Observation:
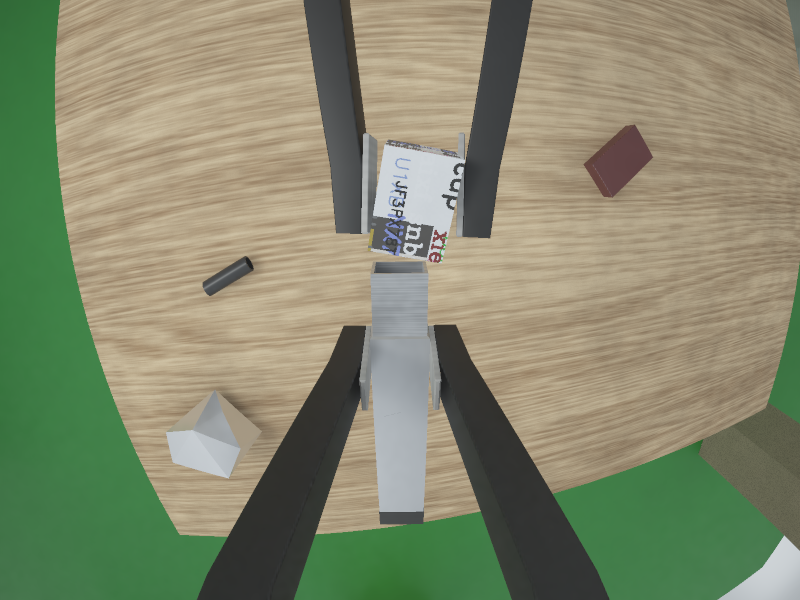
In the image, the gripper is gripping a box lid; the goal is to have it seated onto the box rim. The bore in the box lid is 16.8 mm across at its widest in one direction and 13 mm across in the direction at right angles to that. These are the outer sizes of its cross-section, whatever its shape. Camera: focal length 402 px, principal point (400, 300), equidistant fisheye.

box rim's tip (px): (399, 267)
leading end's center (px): (405, 246)
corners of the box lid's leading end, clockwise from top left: (372, 232), (438, 243), (441, 264), (367, 251)
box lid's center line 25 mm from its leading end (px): (421, 161)
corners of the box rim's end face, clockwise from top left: (372, 261), (425, 261), (428, 273), (370, 273)
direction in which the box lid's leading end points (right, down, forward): [-0.17, 0.87, 0.46]
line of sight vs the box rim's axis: 73°
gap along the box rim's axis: 7 mm
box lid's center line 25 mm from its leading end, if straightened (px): (404, 158)
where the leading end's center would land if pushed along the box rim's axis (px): (405, 270)

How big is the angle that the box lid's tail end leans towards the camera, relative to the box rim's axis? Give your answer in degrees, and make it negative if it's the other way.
6

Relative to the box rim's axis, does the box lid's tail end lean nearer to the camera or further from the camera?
nearer

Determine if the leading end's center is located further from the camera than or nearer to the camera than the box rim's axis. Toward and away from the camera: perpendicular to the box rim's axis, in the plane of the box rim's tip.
nearer

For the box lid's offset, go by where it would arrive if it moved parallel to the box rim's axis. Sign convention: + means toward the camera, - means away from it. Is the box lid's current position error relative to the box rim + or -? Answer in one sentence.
The error is +.

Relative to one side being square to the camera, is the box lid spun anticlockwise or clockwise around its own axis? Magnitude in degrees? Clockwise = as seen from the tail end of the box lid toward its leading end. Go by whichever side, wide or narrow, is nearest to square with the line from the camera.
anticlockwise, 3°

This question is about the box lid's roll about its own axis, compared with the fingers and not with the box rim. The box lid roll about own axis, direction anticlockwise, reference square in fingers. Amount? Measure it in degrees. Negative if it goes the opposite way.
8

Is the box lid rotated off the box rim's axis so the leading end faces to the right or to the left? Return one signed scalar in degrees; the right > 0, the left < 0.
-10

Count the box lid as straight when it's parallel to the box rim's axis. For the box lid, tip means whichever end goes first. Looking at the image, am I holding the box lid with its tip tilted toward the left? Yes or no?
Yes
